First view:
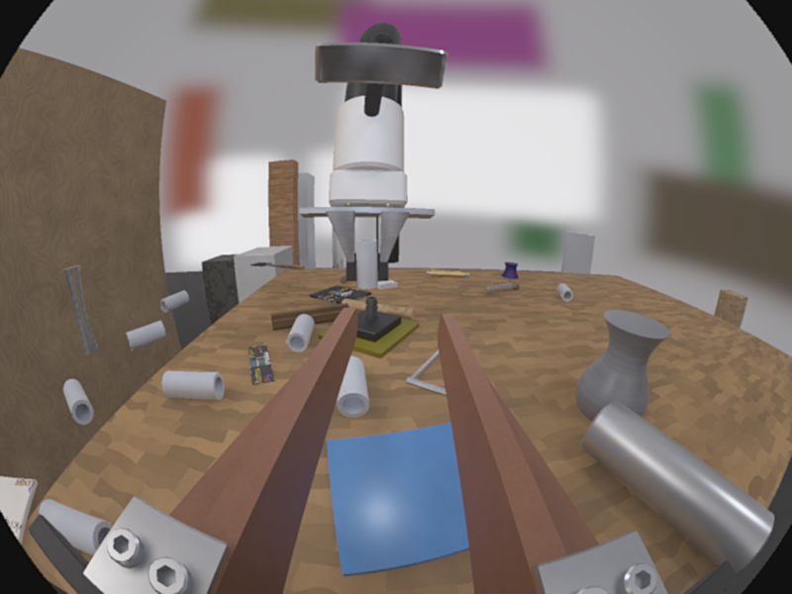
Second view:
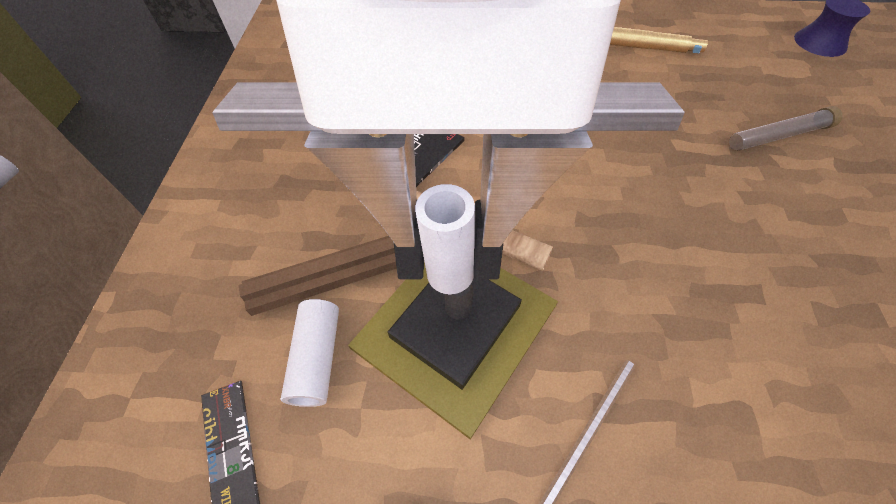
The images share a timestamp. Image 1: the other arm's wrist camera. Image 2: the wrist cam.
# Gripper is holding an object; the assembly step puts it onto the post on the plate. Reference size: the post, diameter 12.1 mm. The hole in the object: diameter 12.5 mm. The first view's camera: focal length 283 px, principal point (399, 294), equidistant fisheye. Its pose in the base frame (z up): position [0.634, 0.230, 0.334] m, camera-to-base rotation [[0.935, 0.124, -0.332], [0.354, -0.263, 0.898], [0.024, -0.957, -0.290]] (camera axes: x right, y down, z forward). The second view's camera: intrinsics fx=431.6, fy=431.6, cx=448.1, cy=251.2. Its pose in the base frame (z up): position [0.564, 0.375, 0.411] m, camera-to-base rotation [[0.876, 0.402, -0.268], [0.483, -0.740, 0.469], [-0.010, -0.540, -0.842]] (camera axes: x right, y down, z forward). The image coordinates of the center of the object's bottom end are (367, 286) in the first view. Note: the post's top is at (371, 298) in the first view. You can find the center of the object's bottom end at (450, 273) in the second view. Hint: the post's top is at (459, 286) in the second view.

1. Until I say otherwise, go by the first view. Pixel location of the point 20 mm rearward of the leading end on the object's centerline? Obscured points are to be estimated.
(367, 264)
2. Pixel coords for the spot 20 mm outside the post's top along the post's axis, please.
(371, 276)
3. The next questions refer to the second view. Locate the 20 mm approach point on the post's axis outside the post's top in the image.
(459, 260)
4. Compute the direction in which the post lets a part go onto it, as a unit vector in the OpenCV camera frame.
[0.01, 0.54, 0.84]
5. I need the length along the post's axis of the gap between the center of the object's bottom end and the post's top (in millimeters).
11.1
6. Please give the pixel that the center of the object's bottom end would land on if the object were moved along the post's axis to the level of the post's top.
(450, 287)
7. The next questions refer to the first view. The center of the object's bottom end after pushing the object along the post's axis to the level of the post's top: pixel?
(367, 298)
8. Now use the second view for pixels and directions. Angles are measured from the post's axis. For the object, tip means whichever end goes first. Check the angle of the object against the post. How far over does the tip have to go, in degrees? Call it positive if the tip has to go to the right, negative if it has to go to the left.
-2°
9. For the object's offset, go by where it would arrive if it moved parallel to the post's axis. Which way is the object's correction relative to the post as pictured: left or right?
Right
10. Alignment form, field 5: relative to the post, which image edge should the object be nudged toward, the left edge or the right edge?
Right edge
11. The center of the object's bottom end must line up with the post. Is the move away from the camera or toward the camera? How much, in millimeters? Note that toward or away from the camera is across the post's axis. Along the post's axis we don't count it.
0.5 mm away
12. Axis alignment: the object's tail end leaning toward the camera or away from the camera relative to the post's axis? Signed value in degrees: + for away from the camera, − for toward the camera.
-1
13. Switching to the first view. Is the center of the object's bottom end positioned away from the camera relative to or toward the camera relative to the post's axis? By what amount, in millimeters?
0.6 mm toward
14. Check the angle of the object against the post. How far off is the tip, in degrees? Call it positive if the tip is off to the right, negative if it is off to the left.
+2°
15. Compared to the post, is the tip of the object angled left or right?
Right.
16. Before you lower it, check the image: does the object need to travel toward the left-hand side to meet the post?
No
